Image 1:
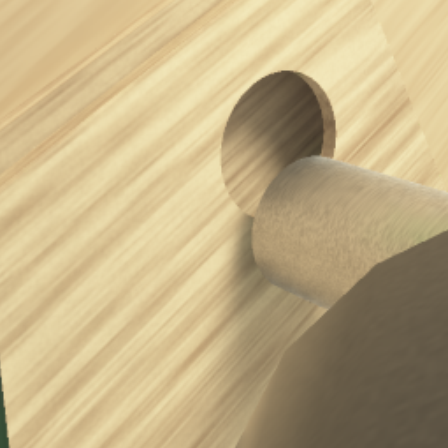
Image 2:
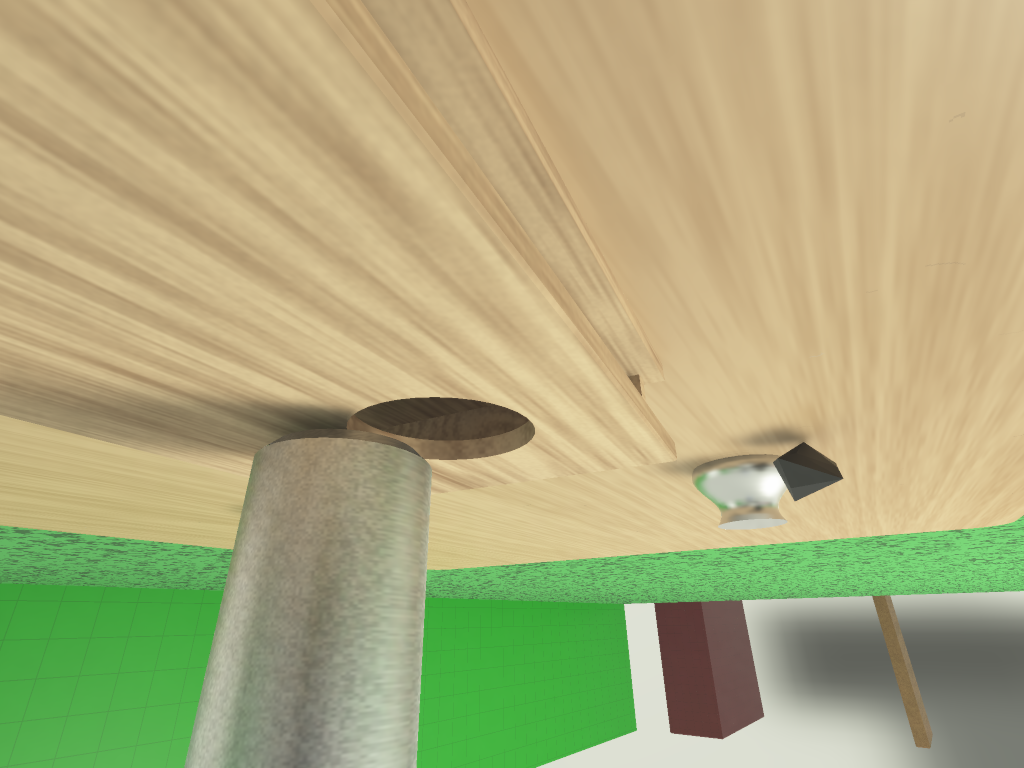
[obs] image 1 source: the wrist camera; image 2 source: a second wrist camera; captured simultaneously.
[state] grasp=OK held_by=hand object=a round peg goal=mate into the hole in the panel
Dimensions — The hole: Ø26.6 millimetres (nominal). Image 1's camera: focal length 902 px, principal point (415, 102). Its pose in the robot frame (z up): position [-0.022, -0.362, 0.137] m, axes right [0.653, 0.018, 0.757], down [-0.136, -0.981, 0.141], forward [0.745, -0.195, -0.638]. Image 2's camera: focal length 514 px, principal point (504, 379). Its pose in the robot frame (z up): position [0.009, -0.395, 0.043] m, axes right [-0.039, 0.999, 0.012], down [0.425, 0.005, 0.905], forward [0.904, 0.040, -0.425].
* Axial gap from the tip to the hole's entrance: 2.7 mm
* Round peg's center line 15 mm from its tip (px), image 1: (357, 241)
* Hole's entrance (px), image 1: (281, 145)
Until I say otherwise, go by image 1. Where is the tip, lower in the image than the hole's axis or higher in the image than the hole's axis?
Lower
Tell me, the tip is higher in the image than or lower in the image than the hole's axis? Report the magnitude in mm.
11.6 mm lower
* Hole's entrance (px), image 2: (442, 433)
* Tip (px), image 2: (348, 455)
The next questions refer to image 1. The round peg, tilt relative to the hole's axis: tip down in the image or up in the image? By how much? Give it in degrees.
1 degree up
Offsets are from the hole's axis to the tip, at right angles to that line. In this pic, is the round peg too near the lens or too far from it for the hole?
Too far
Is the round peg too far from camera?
Yes
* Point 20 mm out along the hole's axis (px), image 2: (436, 583)
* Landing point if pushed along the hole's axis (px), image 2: (350, 437)
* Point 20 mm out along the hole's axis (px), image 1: (363, 167)
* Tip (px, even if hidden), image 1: (300, 220)
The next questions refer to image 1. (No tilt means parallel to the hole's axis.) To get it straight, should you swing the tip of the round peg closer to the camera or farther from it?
closer
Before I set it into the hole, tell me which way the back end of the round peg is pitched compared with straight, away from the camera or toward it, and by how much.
Toward the camera by 3°
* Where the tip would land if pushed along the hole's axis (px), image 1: (290, 217)
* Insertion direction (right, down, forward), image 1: [-0.76, -0.14, 0.64]
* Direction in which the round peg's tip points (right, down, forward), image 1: [-0.72, -0.15, 0.67]
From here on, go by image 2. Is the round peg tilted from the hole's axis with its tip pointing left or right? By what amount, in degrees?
0 degrees
